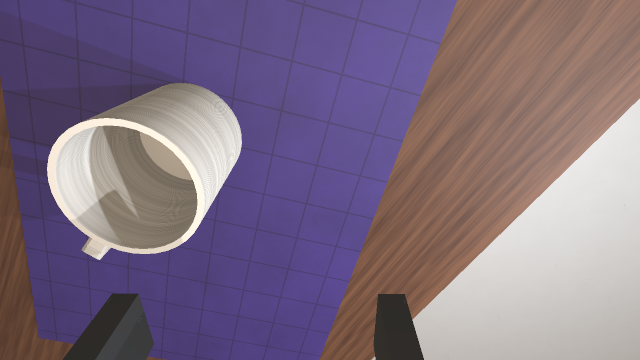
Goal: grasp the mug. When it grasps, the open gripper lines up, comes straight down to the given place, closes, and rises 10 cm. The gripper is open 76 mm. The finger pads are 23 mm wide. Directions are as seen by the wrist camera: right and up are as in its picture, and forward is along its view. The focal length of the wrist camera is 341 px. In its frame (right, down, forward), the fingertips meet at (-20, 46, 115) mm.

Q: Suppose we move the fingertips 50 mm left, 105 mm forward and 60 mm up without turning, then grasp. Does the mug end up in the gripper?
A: Yes

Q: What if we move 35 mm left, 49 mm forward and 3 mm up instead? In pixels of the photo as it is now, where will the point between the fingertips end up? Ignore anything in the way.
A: (207, 269)

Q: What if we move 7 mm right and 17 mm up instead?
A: (283, 263)

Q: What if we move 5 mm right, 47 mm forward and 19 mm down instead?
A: (289, 316)

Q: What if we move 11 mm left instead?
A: (228, 315)
